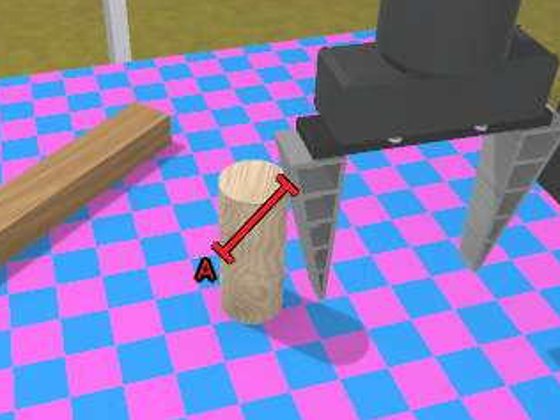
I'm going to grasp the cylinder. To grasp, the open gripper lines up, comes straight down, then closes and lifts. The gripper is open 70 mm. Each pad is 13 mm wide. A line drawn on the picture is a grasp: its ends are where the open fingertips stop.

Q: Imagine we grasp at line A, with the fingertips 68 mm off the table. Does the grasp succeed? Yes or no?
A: Yes
